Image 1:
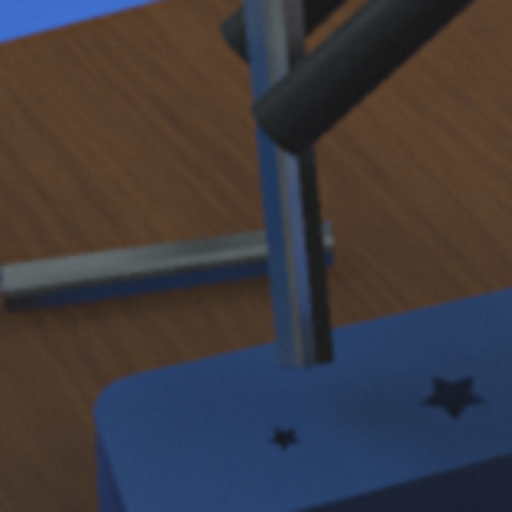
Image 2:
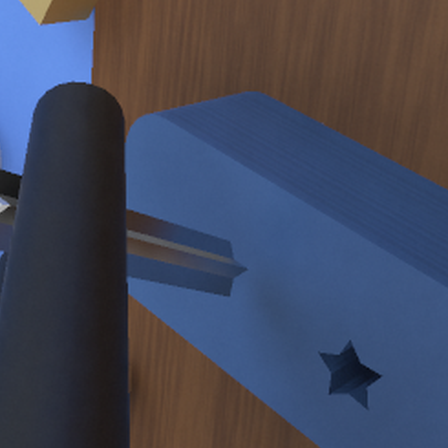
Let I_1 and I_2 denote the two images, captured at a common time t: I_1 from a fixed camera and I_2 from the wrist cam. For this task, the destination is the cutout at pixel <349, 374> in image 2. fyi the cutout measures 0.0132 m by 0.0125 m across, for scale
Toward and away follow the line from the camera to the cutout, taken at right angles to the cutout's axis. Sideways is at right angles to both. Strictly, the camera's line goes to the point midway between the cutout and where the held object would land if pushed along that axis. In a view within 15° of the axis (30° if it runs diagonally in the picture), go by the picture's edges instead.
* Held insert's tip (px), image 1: (307, 363)
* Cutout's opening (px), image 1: (453, 395)
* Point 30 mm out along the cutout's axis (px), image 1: (462, 275)
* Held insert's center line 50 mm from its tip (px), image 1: (283, 104)
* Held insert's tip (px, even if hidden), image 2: (222, 269)
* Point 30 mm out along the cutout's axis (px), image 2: (249, 438)
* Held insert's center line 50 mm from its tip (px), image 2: (77, 232)
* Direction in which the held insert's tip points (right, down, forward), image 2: [0.57, 0.24, 0.78]
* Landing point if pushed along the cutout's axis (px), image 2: (250, 257)
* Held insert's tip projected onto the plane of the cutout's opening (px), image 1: (306, 397)

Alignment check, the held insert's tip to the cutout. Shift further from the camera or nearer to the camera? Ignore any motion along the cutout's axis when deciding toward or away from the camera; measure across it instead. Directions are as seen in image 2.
Nearer

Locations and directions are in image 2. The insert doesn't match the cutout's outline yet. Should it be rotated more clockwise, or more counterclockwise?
It should be rotated more counterclockwise.

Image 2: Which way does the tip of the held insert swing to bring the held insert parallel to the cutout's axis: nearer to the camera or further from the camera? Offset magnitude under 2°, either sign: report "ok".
Nearer

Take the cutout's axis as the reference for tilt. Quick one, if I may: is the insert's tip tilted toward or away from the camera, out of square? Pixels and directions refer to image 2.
Away

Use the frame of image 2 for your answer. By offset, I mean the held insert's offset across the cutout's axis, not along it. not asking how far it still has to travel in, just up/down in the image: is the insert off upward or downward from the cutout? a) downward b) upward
b

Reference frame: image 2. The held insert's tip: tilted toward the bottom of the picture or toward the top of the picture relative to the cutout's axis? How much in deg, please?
Down, 13°

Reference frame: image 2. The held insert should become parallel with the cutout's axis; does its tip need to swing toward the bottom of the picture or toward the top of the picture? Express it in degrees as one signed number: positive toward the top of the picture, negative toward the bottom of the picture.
13

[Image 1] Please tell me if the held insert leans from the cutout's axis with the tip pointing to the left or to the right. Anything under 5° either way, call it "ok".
Right
